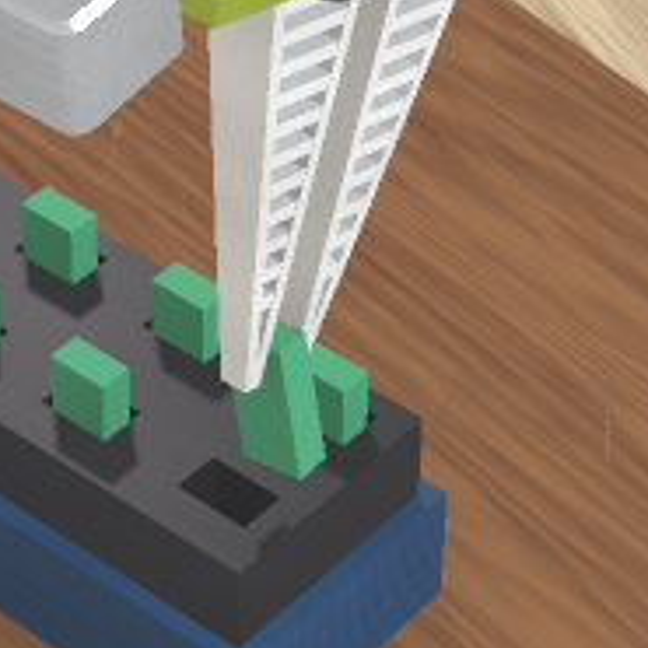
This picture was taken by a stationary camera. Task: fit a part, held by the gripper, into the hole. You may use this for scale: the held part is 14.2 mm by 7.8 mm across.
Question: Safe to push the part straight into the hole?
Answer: Not yet. Tilt the part's top 8° to the right and 5° toward the viewer, pivoting on its leading end. Move the part 10.9 mm to the left and 2.1 mm away from the viewer. Then guide it straight in.
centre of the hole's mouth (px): (228, 492)
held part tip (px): (284, 457)
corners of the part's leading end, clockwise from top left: (244, 456), (269, 434), (325, 458), (300, 480)
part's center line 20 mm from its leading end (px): (271, 377)
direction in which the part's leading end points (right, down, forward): [0.14, 0.78, 0.61]
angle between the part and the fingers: 19°
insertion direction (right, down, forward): [0.00, 0.73, 0.68]
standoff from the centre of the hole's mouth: 11.9 mm
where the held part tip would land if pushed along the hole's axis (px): (283, 500)
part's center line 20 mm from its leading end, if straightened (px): (286, 382)
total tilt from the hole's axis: 9°
